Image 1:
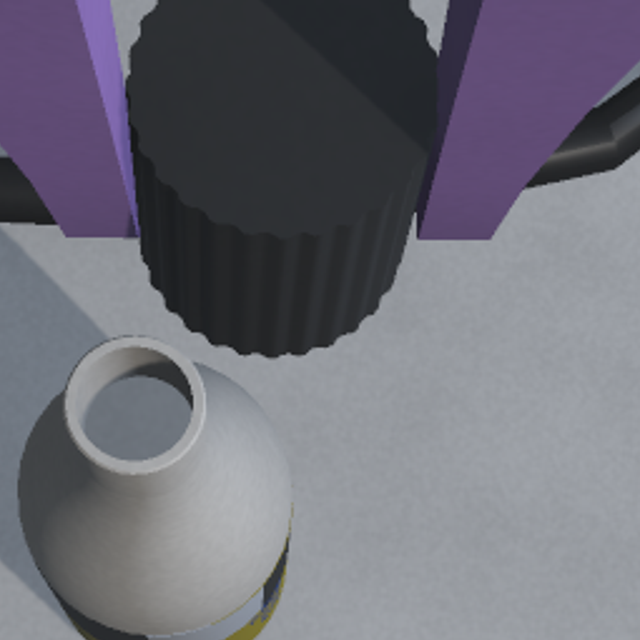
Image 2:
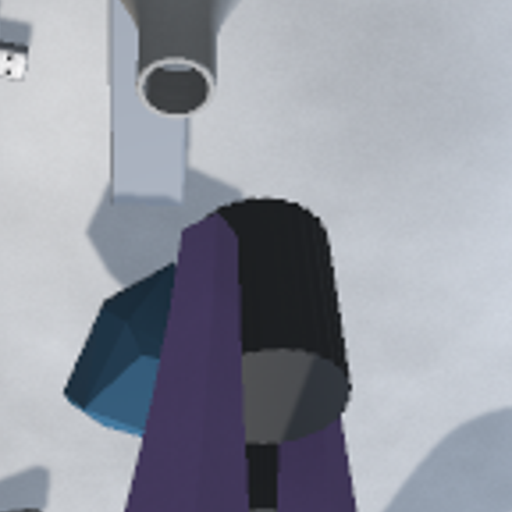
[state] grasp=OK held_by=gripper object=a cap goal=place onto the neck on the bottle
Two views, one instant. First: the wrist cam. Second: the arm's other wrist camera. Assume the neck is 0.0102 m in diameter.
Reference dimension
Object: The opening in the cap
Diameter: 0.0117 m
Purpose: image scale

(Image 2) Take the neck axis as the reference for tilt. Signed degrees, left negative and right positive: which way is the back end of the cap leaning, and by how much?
+2°
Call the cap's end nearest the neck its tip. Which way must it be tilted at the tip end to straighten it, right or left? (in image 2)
right
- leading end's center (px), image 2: [258, 247]
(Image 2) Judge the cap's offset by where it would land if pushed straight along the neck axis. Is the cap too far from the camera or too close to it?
Too far from the camera, by 5.0 mm.
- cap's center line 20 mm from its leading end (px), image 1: [282, 103]
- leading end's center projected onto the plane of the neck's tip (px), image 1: [268, 328]
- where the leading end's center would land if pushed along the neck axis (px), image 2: [253, 119]
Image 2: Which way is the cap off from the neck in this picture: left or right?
right
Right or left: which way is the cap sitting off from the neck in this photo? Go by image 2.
right
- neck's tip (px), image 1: [134, 403]
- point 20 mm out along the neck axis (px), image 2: [172, 197]
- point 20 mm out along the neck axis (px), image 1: [118, 331]
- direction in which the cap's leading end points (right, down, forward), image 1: [-0.04, 0.16, 0.99]
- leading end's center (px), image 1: [271, 230]
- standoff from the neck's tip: 23.2 mm
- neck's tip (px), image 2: [175, 89]
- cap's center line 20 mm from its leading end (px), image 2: [271, 382]
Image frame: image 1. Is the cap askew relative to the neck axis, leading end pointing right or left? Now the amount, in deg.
left, 1 degree
